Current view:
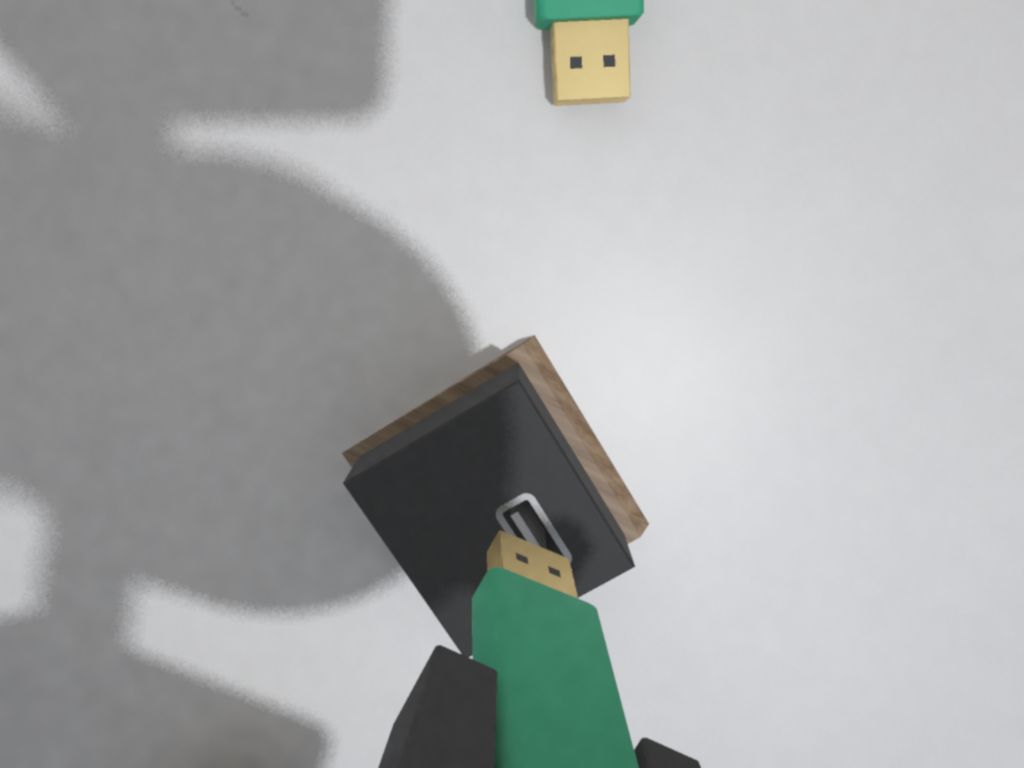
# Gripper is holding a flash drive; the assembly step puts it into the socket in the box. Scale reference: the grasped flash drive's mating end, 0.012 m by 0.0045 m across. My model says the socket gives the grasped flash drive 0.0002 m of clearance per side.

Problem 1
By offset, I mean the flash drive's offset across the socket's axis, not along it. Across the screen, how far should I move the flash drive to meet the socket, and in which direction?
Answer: 1 mm to the right
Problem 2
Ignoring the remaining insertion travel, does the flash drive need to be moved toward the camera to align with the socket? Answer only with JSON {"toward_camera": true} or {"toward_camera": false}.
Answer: {"toward_camera": false}
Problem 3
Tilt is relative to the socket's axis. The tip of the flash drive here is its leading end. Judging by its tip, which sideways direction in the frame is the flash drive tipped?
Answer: Left
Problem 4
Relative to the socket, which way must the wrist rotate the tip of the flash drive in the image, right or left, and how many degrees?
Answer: Right, 3 degrees
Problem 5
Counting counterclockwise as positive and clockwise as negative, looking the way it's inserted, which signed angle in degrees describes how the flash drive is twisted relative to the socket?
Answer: 32°
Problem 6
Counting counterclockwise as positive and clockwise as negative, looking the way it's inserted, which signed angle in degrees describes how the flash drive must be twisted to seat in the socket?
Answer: -32°
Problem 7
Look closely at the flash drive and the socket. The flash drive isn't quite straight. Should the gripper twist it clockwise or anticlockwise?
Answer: clockwise
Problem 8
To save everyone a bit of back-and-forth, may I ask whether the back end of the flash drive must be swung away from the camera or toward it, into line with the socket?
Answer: Toward
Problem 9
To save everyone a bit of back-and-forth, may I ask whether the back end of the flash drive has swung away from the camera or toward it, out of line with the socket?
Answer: Away
